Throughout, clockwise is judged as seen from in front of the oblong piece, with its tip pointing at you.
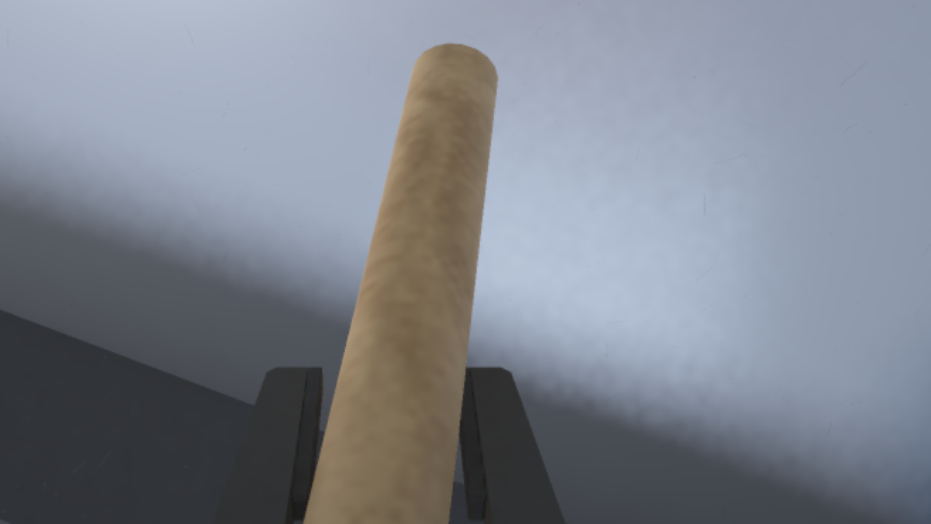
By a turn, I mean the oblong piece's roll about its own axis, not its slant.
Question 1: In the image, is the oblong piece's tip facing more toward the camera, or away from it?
away

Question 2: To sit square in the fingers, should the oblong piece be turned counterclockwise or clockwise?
clockwise
